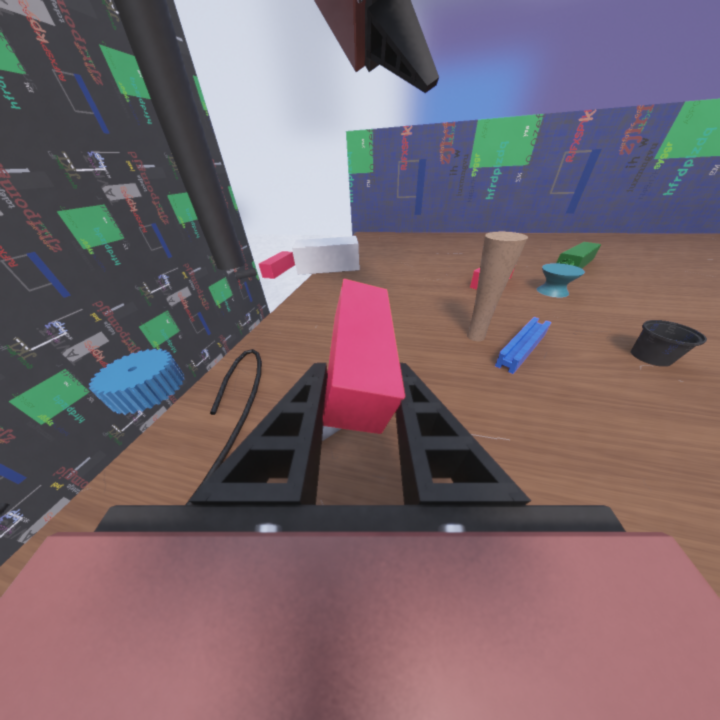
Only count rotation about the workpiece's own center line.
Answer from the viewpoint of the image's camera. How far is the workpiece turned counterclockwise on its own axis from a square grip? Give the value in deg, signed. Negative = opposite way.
-15
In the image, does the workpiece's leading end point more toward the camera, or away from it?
away
